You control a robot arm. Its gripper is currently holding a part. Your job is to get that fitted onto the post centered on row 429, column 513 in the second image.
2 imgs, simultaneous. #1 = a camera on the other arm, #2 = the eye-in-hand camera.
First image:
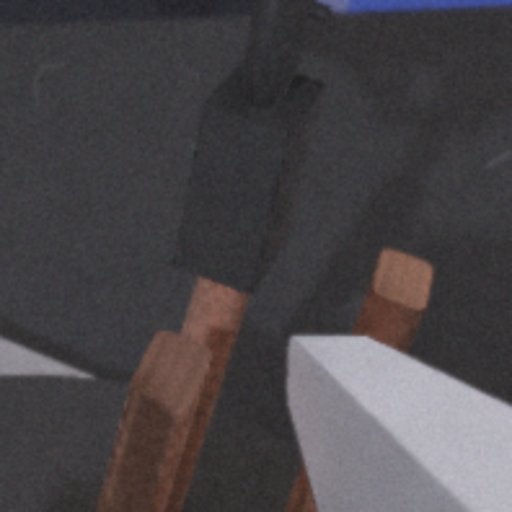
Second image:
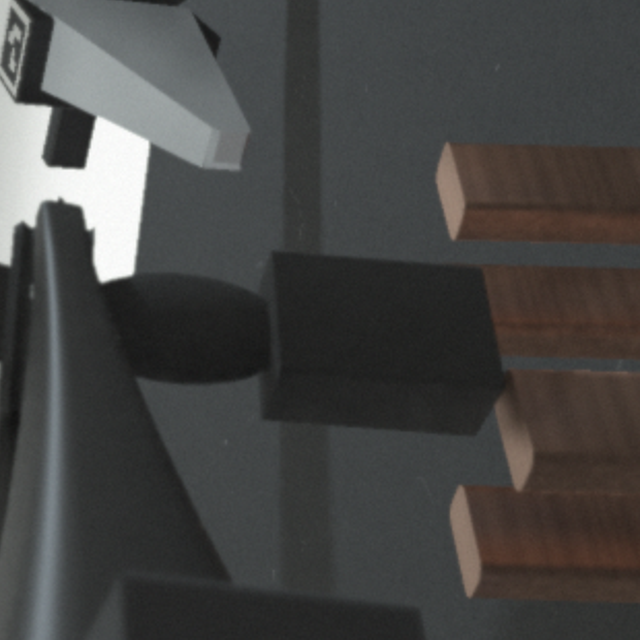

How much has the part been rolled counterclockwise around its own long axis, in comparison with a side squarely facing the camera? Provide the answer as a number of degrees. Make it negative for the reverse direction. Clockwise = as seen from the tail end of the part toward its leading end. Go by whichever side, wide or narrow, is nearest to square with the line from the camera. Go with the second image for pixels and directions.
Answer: 34
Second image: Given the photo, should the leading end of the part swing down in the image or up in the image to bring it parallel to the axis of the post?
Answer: Up
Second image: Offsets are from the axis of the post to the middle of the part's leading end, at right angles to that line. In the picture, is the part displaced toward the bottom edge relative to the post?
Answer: No
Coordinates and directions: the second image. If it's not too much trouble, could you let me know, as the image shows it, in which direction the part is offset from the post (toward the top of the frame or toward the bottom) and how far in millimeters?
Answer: Toward the top of the frame, 8.6 mm
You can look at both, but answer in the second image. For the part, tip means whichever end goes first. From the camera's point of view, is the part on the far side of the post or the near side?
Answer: The far side
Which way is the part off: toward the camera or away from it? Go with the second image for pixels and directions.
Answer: Away from the camera, 7.1 mm.
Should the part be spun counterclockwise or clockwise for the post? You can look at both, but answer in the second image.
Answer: Counterclockwise
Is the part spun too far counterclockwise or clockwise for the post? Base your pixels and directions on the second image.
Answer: Clockwise
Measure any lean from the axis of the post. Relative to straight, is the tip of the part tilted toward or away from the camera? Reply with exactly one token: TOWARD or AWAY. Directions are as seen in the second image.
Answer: AWAY
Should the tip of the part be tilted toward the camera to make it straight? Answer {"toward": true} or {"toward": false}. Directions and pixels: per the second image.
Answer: {"toward": true}
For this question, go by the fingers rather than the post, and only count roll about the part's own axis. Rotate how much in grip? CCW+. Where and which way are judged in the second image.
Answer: +6°
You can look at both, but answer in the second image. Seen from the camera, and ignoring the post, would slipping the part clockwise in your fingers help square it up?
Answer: No
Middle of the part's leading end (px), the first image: (231, 251)
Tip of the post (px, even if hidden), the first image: (244, 219)
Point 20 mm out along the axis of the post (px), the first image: (280, 101)
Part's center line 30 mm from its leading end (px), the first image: (274, 56)
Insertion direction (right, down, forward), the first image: [-0.17, 0.88, 0.45]
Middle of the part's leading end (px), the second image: (478, 351)
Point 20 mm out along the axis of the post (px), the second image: (329, 423)
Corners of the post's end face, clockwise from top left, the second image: (508, 361), (535, 459), (517, 497), (492, 401)
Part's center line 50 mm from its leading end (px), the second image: (49, 317)
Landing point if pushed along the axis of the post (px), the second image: (490, 351)
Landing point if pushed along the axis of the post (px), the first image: (229, 259)
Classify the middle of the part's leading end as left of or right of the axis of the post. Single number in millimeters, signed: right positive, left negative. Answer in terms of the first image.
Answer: -0.4
